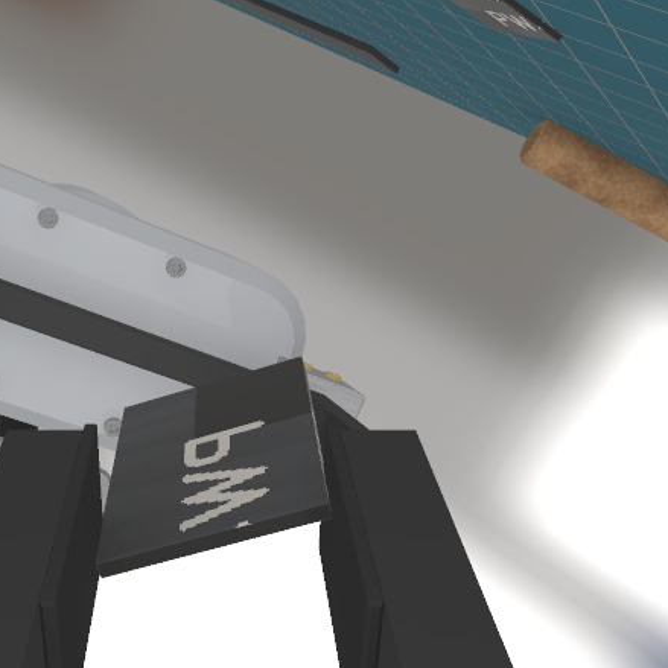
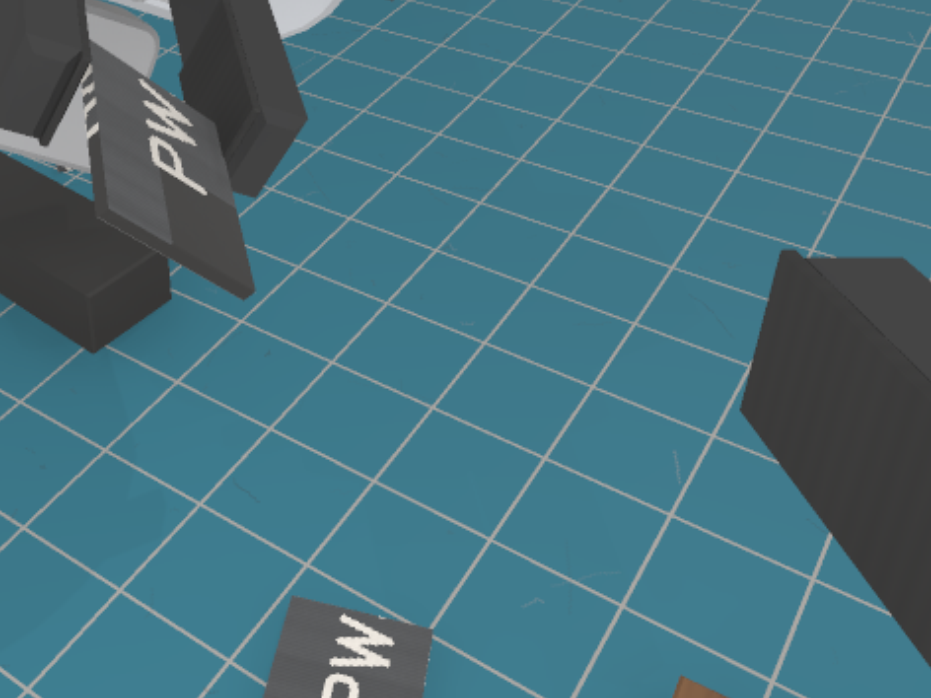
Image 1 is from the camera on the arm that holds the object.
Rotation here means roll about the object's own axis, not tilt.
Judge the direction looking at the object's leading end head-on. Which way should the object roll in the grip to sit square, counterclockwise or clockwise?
counterclockwise
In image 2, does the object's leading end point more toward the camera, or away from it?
toward
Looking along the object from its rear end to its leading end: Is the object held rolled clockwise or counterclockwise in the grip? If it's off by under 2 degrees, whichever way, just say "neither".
counterclockwise
